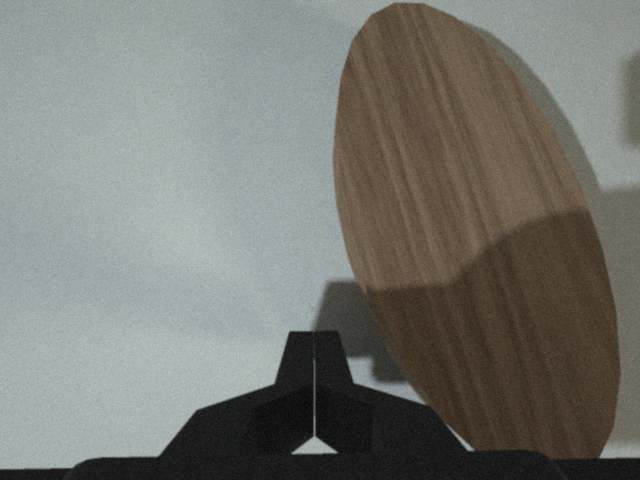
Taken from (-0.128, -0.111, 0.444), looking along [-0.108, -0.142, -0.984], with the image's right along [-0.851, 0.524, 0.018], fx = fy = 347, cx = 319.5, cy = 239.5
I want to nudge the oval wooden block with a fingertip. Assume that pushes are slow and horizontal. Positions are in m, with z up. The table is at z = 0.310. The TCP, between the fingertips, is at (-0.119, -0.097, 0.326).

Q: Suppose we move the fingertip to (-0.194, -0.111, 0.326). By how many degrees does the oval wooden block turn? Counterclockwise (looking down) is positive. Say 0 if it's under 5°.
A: 0
